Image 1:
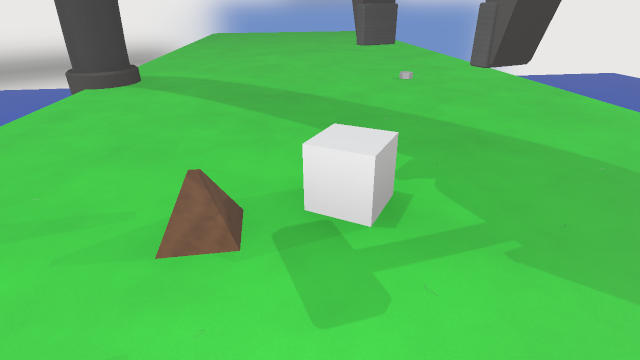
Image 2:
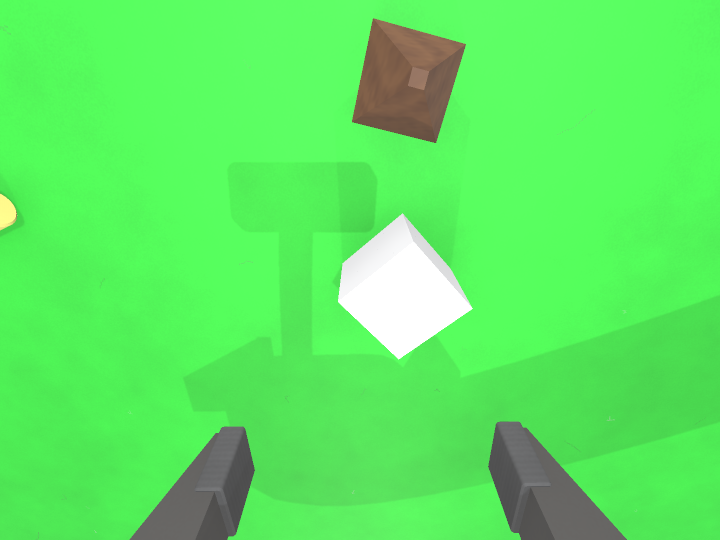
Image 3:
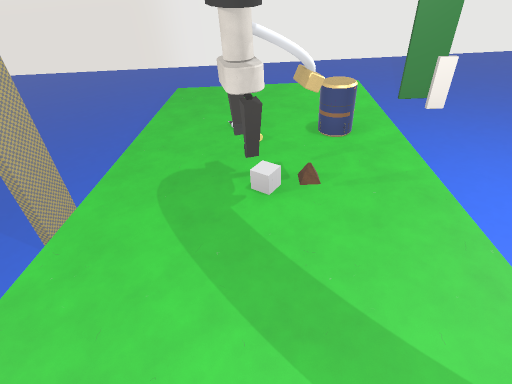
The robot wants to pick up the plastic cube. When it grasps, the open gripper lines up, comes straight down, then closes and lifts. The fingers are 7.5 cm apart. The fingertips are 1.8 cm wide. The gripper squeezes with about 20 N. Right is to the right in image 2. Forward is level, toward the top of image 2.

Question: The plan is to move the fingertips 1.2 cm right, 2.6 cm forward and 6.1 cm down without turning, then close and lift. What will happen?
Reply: It's held firmly, and lifts cleanly.

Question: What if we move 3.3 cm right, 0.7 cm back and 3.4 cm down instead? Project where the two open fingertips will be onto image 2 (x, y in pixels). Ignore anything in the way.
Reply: (357, 387) and (542, 384)

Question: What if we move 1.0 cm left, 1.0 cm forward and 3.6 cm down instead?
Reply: (246, 350) and (438, 346)

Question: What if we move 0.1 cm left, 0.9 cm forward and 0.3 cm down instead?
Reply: (246, 419) and (488, 414)

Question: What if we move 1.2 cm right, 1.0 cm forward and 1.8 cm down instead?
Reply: (295, 384) and (512, 380)
